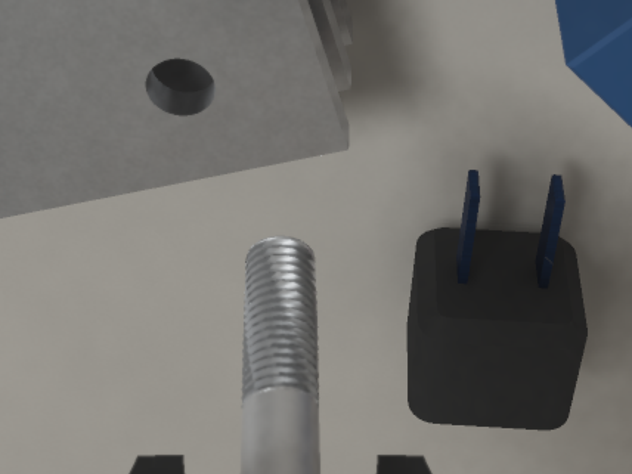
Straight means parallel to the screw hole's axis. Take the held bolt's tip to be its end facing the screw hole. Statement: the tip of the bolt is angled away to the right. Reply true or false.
false
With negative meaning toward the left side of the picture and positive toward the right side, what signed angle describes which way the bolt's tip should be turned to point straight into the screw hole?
+4°
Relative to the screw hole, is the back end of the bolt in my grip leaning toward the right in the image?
Yes
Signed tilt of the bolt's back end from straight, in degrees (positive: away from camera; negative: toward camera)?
+3°
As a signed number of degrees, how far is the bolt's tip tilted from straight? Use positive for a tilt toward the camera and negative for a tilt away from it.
+3°
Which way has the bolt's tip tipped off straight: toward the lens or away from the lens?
Toward the lens, by 3°.
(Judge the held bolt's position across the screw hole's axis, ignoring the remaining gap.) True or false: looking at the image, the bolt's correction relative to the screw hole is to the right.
False
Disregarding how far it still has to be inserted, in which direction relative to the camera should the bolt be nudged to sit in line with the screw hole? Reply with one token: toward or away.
away
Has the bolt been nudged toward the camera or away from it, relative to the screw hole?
Toward it
